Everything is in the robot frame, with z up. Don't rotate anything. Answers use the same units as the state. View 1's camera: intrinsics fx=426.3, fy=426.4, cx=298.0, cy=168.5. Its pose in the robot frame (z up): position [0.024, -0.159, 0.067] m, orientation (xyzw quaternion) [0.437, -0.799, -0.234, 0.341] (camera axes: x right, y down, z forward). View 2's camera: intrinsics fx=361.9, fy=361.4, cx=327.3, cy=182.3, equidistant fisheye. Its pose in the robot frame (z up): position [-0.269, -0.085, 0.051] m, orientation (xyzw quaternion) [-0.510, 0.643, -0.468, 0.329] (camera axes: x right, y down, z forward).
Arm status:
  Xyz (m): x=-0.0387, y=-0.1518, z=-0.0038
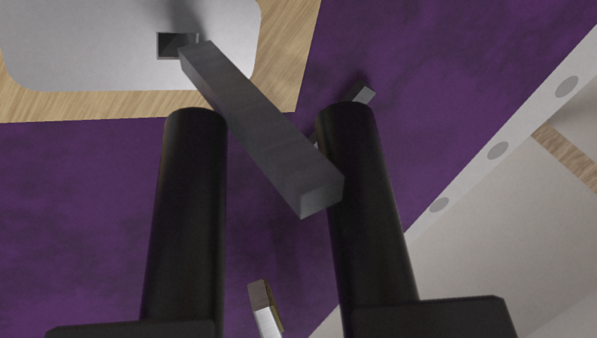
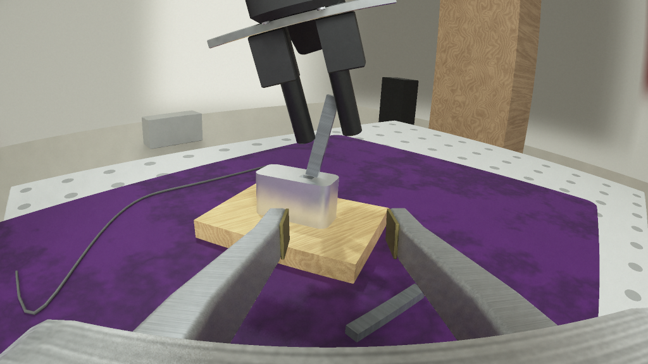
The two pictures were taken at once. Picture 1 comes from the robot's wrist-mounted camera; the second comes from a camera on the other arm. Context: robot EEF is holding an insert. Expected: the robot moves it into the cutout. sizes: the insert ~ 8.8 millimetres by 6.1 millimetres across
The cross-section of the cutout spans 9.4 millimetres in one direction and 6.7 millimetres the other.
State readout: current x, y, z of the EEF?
x=-0.0387, y=-0.1518, z=-0.0038
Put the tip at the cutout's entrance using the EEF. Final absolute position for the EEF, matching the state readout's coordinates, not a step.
x=-0.0353, y=-0.1490, z=-0.0061
